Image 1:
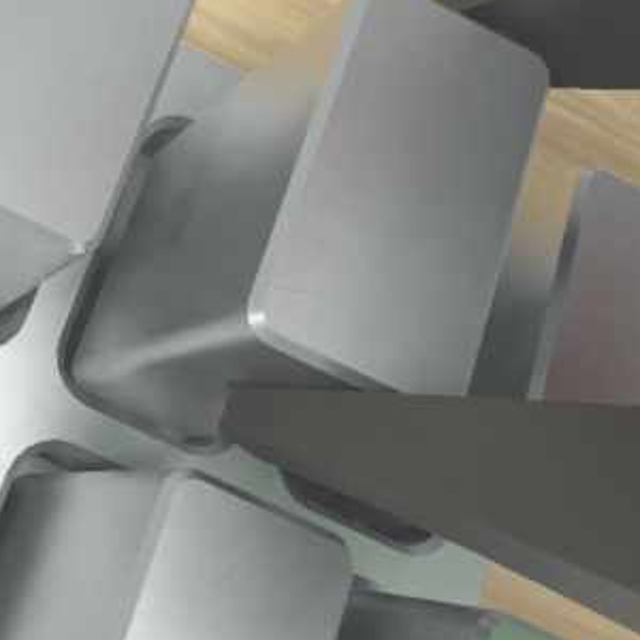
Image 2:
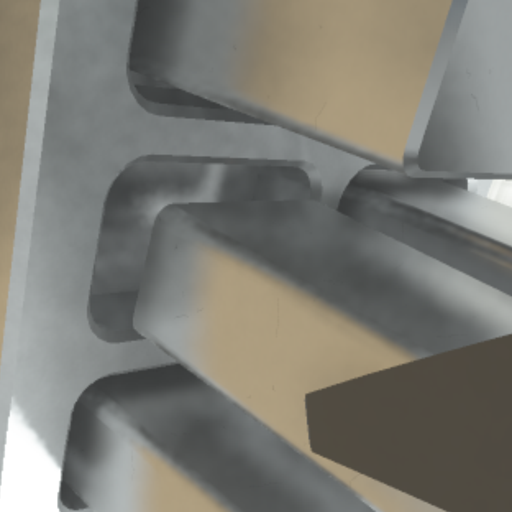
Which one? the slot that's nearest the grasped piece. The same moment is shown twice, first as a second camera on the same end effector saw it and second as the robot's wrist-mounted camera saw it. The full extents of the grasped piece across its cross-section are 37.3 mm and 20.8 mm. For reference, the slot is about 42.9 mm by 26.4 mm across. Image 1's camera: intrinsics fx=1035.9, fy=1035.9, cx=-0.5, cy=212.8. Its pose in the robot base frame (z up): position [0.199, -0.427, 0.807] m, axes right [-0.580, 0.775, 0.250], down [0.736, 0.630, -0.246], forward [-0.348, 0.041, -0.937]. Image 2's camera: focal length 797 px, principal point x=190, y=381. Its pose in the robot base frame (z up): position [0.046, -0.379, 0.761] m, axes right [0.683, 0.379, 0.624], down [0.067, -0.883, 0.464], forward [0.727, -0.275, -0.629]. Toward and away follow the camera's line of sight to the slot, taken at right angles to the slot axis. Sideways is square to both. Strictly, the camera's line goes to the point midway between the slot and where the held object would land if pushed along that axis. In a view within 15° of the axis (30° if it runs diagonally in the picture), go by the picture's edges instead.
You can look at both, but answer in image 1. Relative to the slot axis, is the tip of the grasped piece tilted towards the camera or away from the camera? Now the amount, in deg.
Away, 3 deg
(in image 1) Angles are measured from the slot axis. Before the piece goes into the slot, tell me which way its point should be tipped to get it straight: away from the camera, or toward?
Toward
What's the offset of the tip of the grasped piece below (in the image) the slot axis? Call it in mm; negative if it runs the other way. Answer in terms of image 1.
0.5
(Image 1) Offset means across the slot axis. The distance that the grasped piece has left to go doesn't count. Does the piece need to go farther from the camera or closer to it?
Farther from the camera, by 2.9 mm.
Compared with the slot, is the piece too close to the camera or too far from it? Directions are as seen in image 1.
Too close
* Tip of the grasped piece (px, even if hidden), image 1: x=178, y=288
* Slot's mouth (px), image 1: x=191, y=279
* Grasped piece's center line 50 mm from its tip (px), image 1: x=373, y=203
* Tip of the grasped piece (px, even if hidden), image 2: x=227, y=260
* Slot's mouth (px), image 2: x=214, y=249
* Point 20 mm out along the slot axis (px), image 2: x=303, y=299
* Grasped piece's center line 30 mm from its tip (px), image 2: x=372, y=347
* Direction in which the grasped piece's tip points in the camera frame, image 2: [-0.65, -0.49, 0.58]
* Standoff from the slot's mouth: 1.2 mm
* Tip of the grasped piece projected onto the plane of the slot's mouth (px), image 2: x=223, y=258
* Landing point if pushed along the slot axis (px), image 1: x=175, y=289
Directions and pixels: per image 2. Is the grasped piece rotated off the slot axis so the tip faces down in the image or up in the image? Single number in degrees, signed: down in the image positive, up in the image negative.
-1
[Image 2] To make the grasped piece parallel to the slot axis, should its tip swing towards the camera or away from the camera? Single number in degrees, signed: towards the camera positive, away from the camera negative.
-3
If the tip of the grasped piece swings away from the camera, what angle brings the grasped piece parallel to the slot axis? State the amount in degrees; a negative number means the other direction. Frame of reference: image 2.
3
